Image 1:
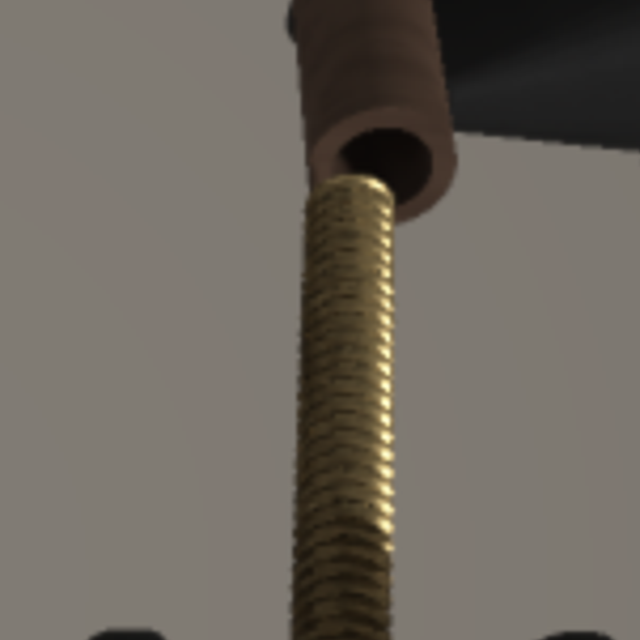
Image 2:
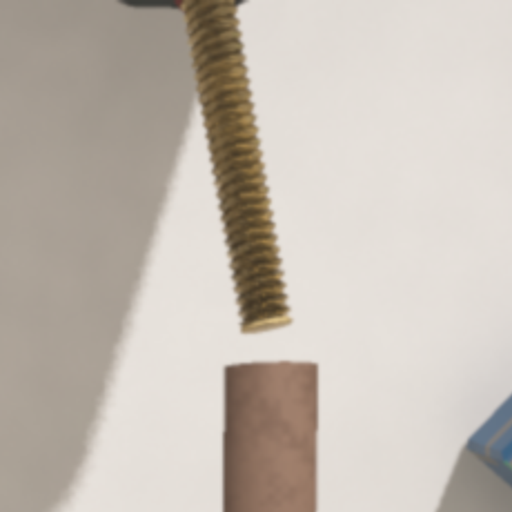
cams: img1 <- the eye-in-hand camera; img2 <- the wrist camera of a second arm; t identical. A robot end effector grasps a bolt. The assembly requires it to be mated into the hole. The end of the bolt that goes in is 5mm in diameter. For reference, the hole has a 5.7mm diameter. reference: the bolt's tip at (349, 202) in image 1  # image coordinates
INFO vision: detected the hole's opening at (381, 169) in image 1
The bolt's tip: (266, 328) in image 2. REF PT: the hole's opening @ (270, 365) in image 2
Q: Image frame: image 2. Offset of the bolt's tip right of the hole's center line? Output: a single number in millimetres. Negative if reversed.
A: 0
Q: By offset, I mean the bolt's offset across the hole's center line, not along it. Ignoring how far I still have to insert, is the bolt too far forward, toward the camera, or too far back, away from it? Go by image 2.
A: It's too far back.
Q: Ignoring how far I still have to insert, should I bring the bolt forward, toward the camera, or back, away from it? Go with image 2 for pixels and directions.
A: I should bring it forward.
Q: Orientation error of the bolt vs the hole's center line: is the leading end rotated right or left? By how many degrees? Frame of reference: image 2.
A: 10° right
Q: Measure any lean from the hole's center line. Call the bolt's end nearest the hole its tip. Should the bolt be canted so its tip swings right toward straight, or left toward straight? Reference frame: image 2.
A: Left
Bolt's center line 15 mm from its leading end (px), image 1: (345, 413)
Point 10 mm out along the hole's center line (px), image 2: (272, 254)
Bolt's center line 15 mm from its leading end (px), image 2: (238, 168)
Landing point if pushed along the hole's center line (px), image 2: (266, 368)
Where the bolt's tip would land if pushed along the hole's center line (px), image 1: (345, 163)
